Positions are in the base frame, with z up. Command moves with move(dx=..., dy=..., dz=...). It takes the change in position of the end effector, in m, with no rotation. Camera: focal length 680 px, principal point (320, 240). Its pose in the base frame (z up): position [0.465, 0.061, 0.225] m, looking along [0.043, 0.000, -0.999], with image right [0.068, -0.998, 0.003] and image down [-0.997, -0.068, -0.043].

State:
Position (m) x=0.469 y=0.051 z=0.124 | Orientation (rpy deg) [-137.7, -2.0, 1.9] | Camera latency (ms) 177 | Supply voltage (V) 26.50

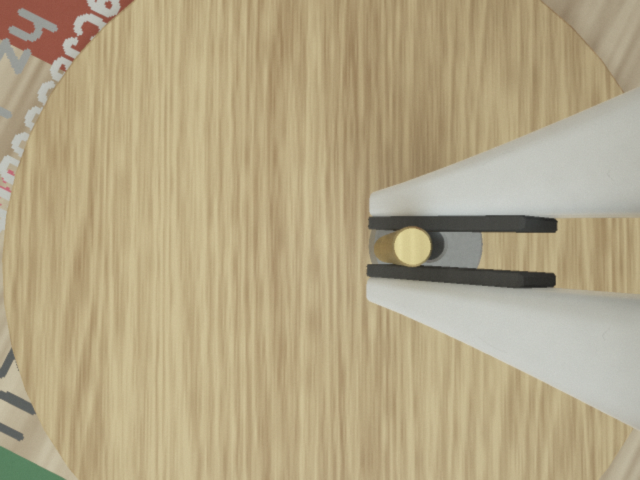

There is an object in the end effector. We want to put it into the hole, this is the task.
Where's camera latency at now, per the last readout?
177 ms

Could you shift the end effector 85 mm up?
move(dx=0.000, dy=0.000, dz=0.085)

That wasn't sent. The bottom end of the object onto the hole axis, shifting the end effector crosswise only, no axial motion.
move(dx=0.001, dy=-0.008, dz=0.000)
